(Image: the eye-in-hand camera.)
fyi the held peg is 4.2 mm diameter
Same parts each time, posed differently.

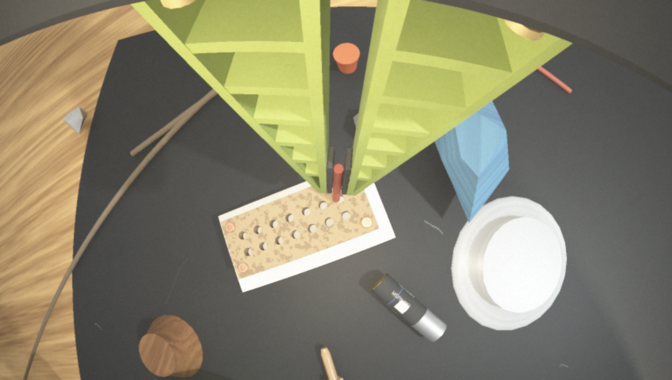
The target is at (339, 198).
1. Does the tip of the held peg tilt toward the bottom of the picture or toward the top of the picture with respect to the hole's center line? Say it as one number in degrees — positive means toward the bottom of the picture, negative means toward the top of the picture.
+6

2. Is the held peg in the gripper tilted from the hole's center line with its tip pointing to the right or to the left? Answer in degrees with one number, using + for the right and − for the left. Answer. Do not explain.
-6

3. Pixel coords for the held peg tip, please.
(336, 198)

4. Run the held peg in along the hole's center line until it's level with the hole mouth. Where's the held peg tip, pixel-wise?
(336, 199)

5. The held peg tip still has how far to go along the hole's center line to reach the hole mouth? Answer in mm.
Can't tell exactly when looking along the axis: roughly 0 to 13 mm. A side view would settle it.

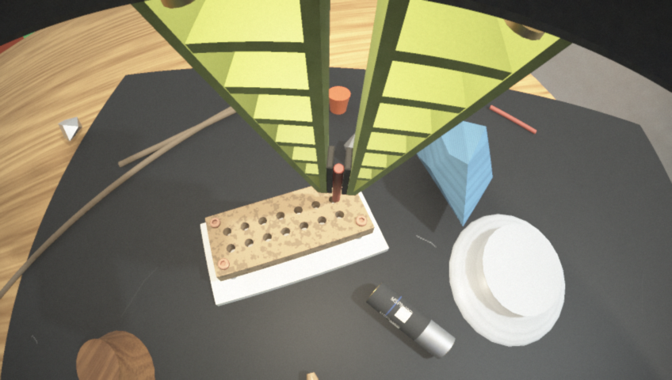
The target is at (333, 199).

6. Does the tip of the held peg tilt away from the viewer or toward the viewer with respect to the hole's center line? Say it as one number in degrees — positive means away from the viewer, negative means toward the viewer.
+17

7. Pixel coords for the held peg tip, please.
(336, 198)

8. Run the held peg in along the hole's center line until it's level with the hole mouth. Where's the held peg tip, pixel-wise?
(336, 199)

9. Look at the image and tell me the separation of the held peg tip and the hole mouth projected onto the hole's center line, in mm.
1.1

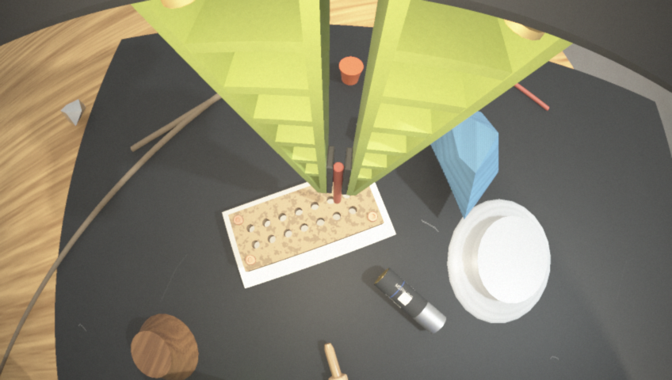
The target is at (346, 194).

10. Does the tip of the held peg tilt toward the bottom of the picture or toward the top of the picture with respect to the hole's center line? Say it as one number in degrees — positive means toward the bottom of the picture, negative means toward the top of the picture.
+2

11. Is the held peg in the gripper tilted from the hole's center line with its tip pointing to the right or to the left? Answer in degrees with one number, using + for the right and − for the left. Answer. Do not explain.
+1

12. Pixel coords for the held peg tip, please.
(337, 200)

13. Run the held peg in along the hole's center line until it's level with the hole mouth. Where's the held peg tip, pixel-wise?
(336, 205)

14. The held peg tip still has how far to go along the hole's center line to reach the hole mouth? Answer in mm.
Can't tell exactly when looking along the axis: roughly 4 to 24 mm. A side view would settle it.

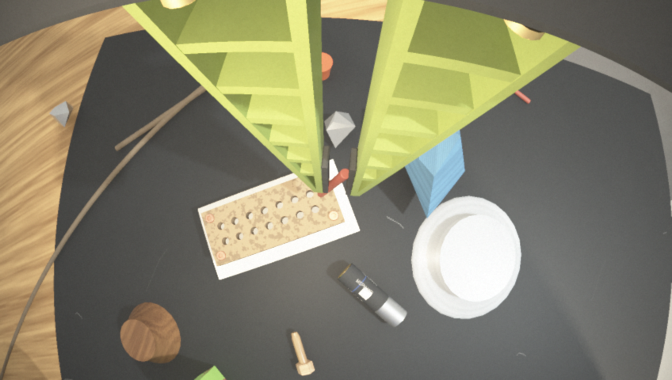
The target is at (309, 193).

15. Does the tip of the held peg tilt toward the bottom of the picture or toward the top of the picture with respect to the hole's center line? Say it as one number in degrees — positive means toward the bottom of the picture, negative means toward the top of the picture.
0

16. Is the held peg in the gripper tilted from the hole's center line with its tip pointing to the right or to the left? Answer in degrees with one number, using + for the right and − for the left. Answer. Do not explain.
-14

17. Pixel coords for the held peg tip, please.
(320, 193)

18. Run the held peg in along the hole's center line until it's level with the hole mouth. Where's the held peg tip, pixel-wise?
(322, 199)

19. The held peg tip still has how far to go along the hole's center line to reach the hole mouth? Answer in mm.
Can't tell exactly when looking along the axis: roughly 13 to 33 mm. A side view would settle it.
